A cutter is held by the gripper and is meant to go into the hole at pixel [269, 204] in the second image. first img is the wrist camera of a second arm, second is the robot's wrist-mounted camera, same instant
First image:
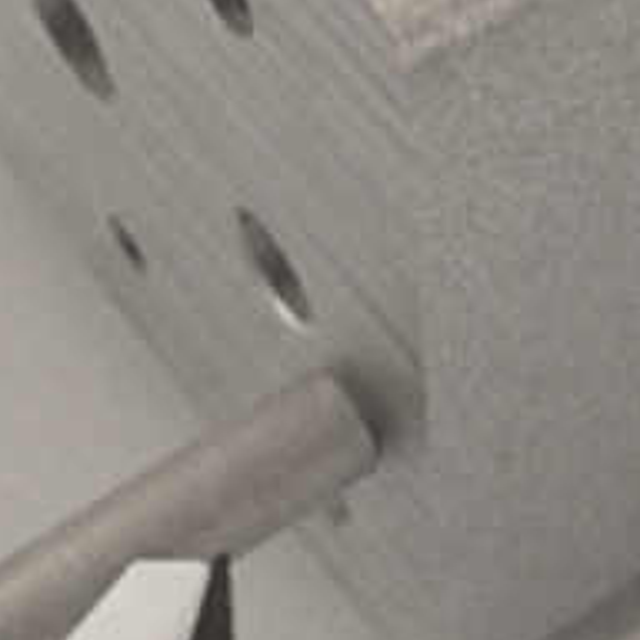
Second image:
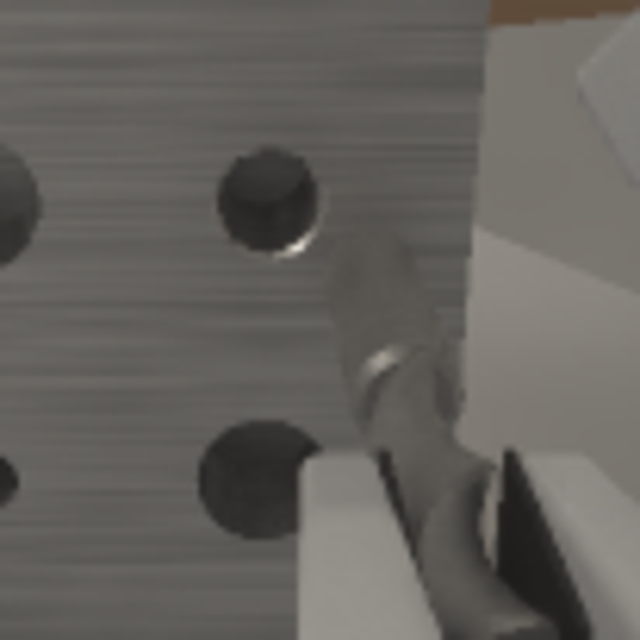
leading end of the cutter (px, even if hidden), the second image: (368,272)
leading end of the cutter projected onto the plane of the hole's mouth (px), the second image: (368,271)
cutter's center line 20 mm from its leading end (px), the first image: (160,535)
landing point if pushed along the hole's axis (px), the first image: (354,410)
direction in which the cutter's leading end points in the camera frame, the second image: [0.00, -0.46, 0.89]
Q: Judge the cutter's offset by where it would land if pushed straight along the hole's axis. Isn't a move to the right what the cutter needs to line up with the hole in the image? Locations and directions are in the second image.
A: No
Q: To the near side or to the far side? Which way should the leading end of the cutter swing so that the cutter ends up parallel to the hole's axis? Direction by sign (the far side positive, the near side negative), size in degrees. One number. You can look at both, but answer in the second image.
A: 1
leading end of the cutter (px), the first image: (352,411)
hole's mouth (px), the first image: (271,270)
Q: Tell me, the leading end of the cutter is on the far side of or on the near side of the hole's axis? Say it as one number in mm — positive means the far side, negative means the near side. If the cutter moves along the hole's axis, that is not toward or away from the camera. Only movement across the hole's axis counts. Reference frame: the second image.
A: 10.5
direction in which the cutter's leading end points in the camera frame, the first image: [0.80, -0.55, 0.22]
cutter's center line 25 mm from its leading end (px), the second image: (392,350)
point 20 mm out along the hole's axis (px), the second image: (277,257)
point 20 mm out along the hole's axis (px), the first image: (72,391)
